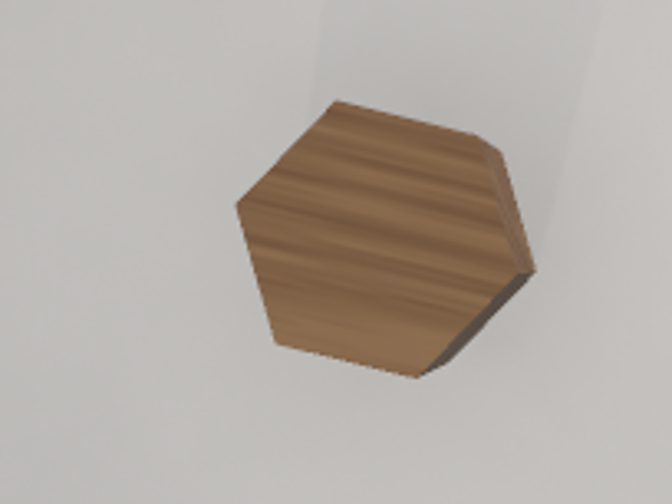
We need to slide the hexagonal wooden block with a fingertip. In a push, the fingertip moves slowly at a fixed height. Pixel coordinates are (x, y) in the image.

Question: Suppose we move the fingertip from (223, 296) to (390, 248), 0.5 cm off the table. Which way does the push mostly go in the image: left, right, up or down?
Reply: right

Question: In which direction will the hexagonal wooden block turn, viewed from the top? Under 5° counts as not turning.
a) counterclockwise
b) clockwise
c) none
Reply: c
